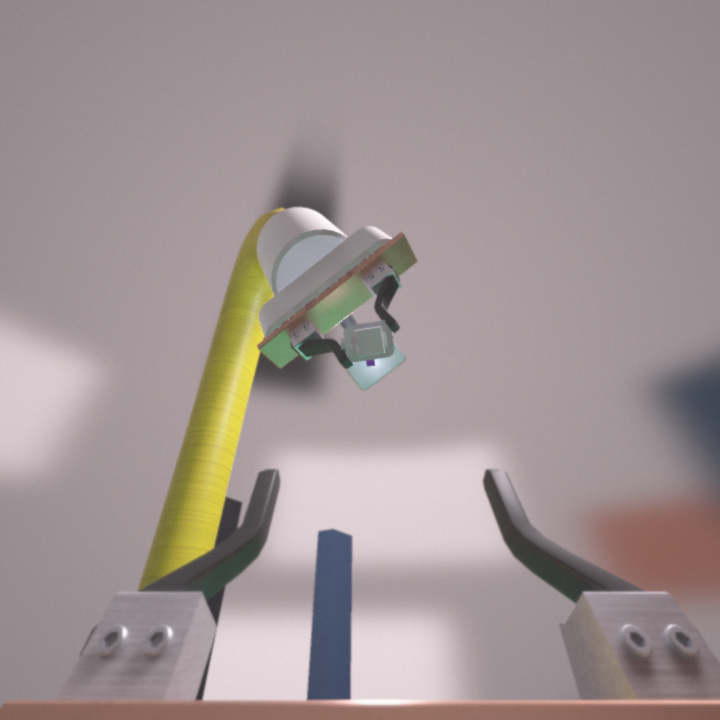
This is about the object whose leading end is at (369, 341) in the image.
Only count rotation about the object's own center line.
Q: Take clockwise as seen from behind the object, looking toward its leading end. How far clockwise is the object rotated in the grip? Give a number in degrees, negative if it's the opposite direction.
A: -29

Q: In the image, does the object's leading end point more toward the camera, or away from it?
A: Toward

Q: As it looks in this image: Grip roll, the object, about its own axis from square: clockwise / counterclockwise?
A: Clockwise

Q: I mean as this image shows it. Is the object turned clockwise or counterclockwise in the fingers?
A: Clockwise
